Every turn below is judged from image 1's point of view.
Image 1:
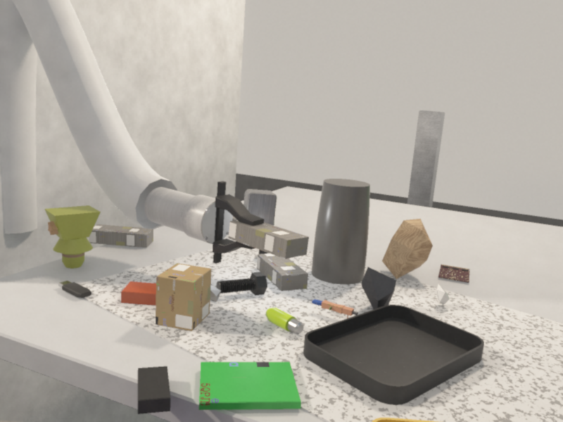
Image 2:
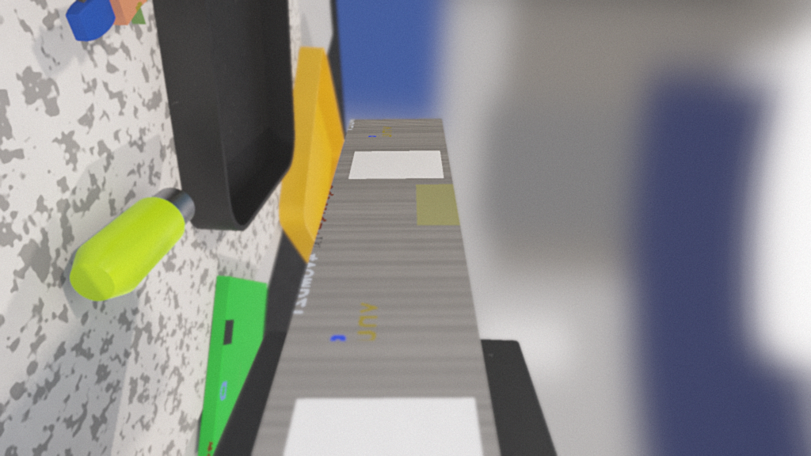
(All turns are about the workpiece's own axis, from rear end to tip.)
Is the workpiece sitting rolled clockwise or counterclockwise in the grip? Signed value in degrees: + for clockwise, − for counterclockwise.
3
